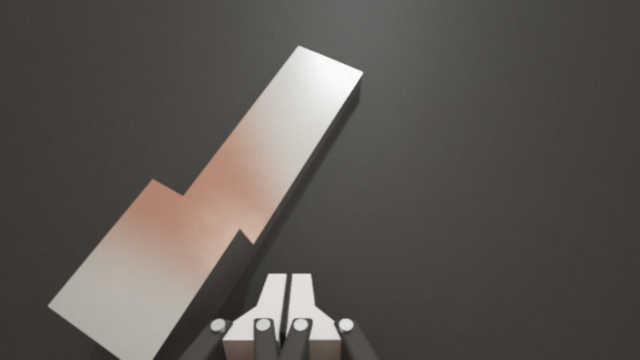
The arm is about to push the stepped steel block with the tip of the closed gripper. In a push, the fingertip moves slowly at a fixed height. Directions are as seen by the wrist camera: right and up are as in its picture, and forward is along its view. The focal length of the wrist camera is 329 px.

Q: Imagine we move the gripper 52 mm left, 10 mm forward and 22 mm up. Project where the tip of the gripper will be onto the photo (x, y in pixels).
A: [176, 229]

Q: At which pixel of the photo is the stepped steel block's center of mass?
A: [217, 213]

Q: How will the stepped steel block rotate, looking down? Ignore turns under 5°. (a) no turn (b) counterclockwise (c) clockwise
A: c

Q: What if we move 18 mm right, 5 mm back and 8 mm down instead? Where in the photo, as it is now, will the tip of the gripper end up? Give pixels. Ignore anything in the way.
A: [332, 311]
